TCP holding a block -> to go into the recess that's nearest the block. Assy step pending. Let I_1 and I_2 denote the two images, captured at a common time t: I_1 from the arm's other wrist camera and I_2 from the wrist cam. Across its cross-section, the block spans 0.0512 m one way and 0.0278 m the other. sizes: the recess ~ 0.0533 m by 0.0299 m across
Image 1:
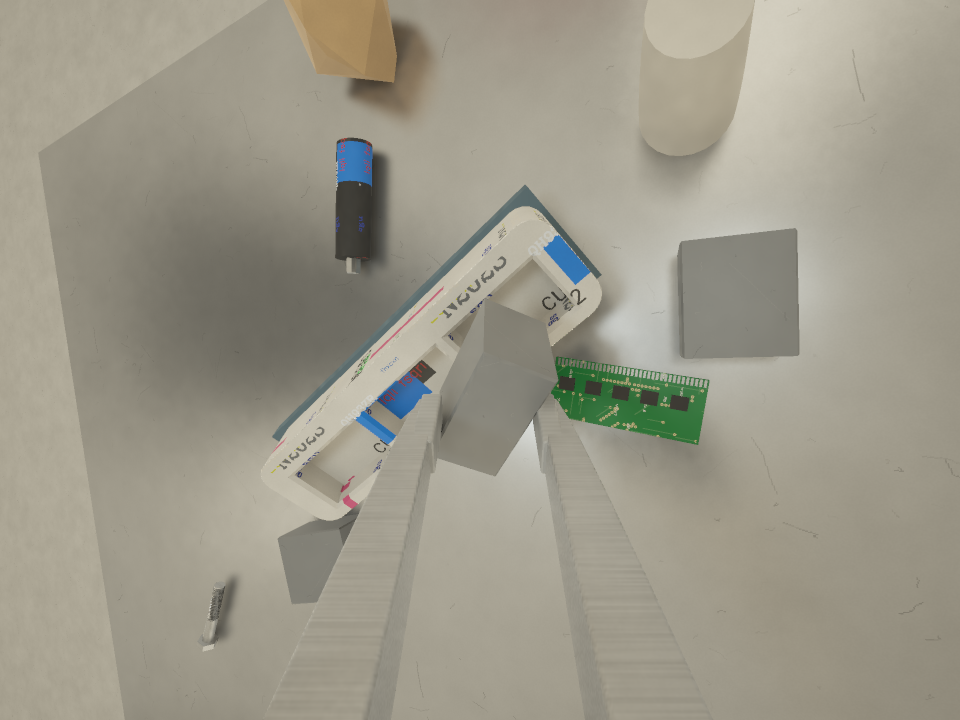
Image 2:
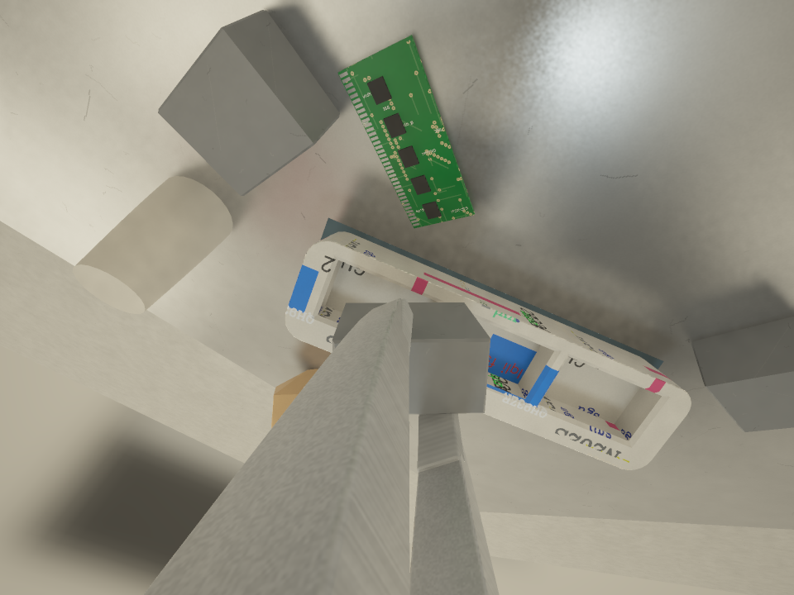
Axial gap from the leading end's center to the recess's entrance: 15 mm
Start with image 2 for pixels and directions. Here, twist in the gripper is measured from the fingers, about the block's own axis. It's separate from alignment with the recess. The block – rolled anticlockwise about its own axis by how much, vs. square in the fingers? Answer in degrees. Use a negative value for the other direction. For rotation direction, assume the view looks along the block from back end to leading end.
-24
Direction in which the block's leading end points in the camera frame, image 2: [-0.05, -0.27, 0.96]
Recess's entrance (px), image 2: (378, 310)
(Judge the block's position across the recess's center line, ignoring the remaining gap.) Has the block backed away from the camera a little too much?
Yes
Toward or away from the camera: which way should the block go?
Toward the camera
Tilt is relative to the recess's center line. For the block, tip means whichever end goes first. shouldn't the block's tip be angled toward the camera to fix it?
yes
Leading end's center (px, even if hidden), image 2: (405, 332)
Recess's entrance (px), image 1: (510, 322)
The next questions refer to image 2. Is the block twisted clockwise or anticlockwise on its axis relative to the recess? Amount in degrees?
Anticlockwise, 22°
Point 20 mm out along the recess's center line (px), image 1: (513, 340)
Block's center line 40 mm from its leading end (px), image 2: (411, 374)
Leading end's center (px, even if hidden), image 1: (489, 357)
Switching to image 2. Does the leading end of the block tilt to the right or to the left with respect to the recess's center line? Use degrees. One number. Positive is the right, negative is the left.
-5
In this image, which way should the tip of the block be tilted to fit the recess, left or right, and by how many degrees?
Right, 5 degrees
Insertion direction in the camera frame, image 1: [-0.02, -0.46, 0.89]
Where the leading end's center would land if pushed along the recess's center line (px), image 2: (406, 320)
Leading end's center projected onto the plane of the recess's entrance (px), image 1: (489, 343)
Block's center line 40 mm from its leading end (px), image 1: (489, 415)
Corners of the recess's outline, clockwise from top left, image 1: (447, 337), (533, 259), (575, 307), (490, 377)
